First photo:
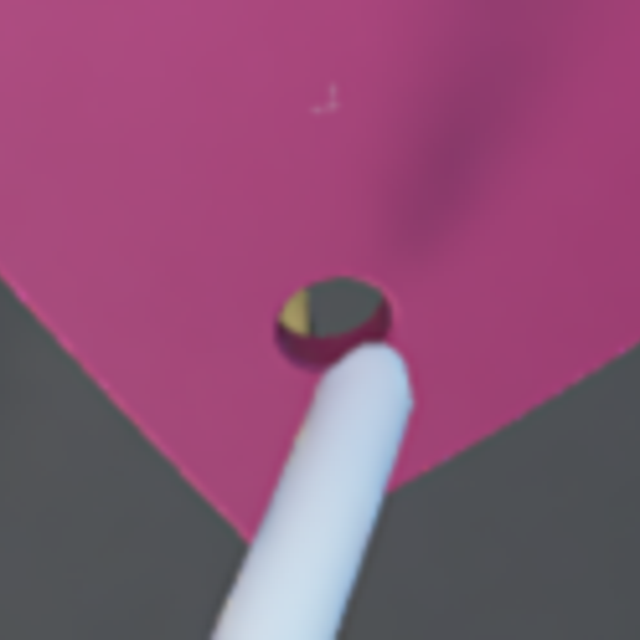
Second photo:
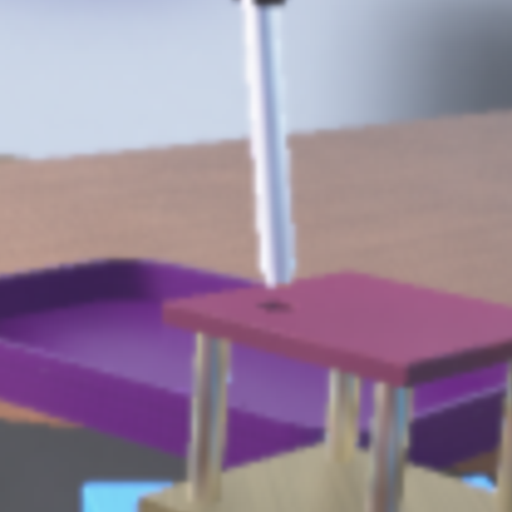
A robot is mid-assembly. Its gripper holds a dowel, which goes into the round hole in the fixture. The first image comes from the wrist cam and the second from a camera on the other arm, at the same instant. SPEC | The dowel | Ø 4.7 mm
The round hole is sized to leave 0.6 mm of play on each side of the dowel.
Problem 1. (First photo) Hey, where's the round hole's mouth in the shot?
(337,325)

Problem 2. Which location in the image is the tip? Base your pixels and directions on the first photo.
(375,366)

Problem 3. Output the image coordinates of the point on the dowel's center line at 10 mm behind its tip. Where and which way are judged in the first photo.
(331,486)

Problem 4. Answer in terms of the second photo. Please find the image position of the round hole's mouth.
(278,306)

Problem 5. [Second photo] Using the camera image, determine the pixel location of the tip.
(279,285)

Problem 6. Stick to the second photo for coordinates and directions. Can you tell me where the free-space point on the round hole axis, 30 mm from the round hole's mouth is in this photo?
(293,98)

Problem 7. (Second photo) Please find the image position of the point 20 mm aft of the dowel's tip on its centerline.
(270,148)

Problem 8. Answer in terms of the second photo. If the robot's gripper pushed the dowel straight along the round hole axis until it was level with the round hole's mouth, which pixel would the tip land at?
(277,308)

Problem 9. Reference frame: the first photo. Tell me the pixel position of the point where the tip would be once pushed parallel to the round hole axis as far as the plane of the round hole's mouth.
(365,331)

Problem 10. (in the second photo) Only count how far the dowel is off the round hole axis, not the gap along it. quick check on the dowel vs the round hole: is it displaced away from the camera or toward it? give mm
toward the camera, 1.6 mm

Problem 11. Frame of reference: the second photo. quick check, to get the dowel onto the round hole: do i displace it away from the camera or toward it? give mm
away from the camera, 1.6 mm

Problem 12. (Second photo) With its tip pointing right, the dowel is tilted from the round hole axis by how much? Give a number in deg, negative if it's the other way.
8

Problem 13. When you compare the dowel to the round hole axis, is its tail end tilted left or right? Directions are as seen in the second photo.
left

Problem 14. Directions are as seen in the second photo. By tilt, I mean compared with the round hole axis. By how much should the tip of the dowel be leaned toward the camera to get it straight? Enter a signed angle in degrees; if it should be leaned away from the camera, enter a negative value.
-19°

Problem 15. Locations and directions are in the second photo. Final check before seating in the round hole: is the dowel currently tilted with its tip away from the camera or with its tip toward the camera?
It is tilted with its tip 19° toward the camera.
